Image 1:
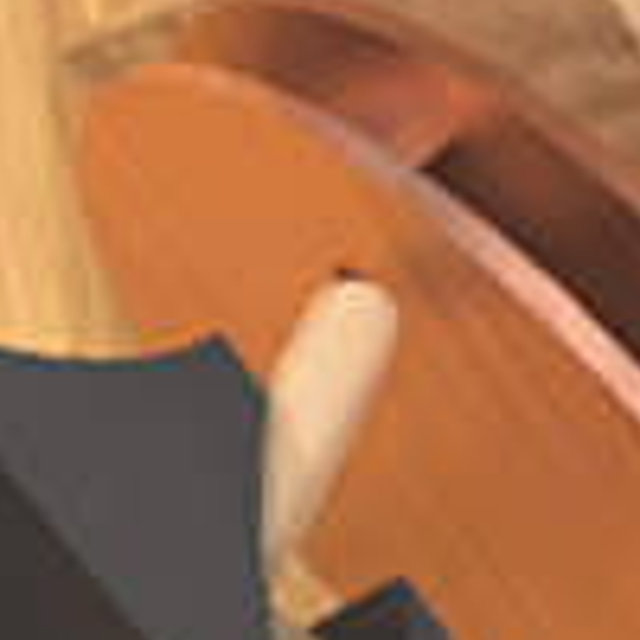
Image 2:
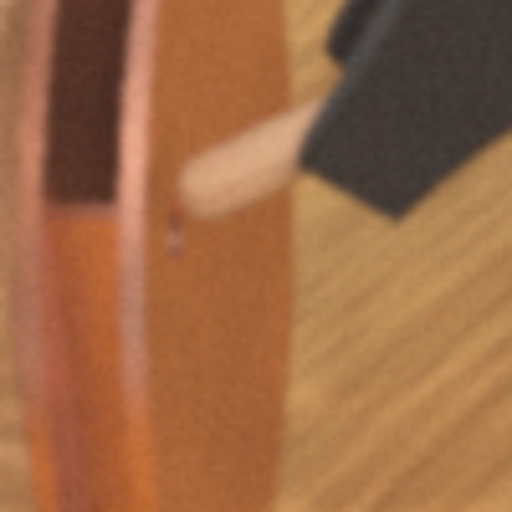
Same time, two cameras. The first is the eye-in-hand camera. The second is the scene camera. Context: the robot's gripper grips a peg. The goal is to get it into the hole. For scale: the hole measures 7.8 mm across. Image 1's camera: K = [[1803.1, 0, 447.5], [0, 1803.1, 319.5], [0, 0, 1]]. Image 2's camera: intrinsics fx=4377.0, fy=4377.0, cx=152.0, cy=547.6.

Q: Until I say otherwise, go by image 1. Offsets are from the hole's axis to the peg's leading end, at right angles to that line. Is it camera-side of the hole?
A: Yes.
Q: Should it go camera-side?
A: No.
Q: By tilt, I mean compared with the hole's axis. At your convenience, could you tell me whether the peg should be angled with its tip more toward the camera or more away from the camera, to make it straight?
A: Toward
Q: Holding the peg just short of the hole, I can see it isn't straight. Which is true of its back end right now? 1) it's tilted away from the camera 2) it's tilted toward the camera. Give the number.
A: 2
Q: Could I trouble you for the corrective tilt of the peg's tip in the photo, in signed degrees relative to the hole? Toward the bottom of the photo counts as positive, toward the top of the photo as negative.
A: +15.8°
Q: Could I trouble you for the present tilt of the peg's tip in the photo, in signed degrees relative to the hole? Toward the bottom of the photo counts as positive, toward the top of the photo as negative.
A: -15.8°
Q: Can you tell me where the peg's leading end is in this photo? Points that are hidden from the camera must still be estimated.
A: (370, 295)
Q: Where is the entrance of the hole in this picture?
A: (367, 302)
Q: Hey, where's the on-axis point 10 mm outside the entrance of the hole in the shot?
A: (277, 382)
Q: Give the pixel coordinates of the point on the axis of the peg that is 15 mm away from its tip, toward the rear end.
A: (294, 439)
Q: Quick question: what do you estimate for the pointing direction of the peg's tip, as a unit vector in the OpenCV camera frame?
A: [0.33, -0.69, 0.65]
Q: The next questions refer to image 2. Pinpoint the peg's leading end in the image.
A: (182, 201)
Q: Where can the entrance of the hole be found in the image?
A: (175, 231)
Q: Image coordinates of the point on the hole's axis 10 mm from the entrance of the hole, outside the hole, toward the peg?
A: (265, 232)
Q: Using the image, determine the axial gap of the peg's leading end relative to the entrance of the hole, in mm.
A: 1.6 mm
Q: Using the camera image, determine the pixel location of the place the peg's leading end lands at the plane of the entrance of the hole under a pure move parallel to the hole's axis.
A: (167, 201)
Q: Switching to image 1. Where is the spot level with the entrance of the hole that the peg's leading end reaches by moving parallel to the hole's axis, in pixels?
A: (384, 282)
